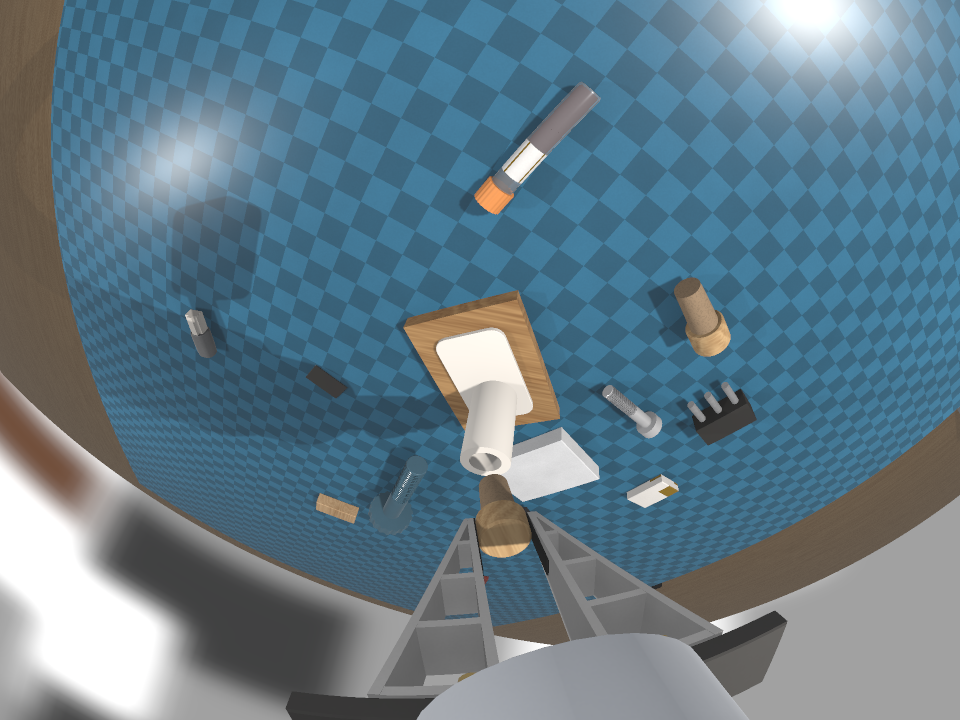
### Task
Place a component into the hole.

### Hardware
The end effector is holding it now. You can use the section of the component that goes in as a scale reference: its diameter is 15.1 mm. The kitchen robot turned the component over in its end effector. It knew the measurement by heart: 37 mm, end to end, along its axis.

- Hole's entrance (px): (485, 462)
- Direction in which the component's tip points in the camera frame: [-0.10, -0.30, 0.95]
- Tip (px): (493, 485)
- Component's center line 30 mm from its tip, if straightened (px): (485, 545)
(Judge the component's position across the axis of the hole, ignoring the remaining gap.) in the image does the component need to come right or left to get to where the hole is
left
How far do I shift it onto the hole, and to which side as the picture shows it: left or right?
5 mm to the left
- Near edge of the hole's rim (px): (486, 453)
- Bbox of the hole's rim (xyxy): [468, 452, 501, 471]
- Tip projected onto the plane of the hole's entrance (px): (496, 461)
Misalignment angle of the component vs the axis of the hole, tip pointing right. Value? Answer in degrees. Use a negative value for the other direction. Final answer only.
-11.0
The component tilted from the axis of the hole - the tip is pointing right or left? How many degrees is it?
Left, 11.0 deg
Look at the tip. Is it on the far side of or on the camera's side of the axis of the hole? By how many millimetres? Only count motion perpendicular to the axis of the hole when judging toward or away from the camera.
Camera's side, 2 mm
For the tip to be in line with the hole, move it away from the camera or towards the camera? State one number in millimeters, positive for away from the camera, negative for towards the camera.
+2
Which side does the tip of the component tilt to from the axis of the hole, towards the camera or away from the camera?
Away
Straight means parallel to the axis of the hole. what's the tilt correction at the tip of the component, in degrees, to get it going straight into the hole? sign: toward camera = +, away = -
+24.9°
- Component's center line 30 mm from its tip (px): (502, 528)
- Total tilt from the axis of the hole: 27.1 deg
